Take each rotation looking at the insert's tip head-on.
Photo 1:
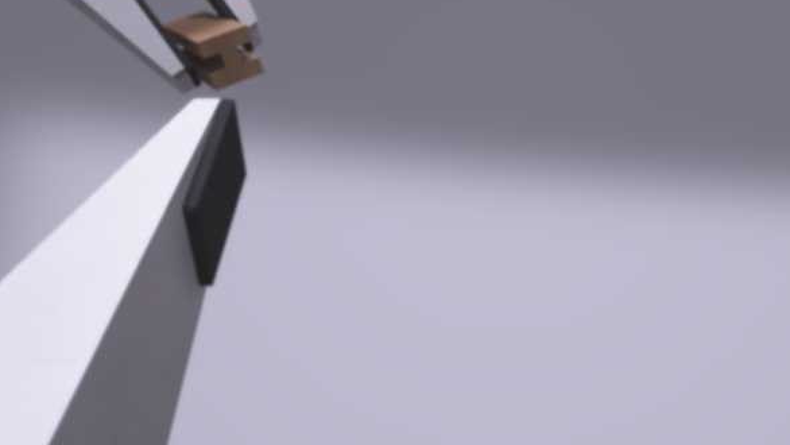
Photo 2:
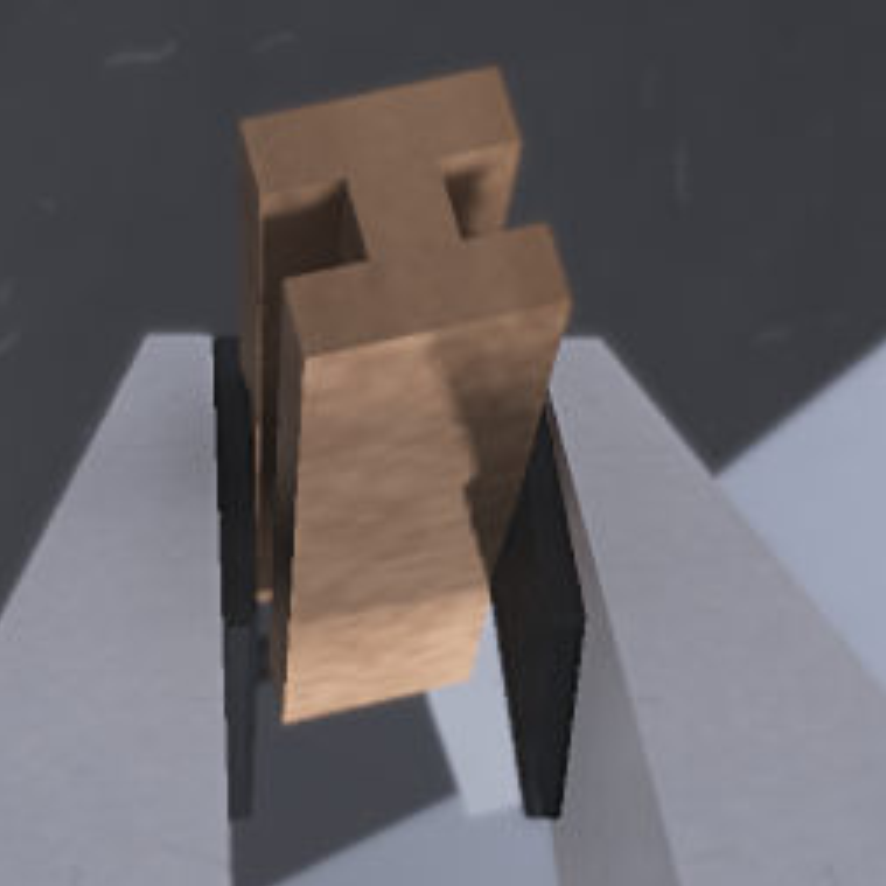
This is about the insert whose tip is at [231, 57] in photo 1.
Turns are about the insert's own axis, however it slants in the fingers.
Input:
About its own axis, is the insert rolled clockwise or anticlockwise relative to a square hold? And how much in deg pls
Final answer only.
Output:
clockwise, 13.1°
